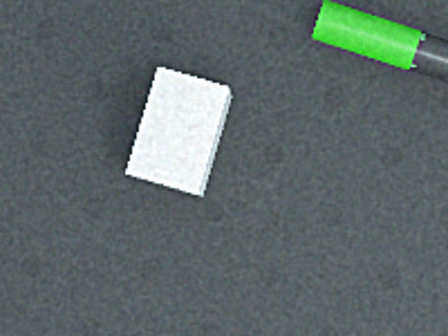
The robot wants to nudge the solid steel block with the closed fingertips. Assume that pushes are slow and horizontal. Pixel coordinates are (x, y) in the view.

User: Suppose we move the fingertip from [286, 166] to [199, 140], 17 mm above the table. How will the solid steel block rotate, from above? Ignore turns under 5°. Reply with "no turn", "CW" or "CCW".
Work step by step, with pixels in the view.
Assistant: In the view, it goes mostly left.
The center of mass is at [180, 133].
The push's line passes through the center of mass.
Pushing left, through the center of mass, slides it with almost no turn.
Answer: no turn
